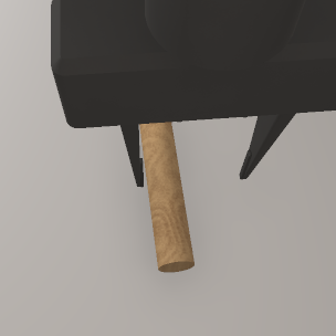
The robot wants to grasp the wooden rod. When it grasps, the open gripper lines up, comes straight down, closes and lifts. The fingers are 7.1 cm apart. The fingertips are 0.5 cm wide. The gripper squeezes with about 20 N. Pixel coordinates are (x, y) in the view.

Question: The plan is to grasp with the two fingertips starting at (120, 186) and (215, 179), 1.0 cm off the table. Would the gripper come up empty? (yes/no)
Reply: no
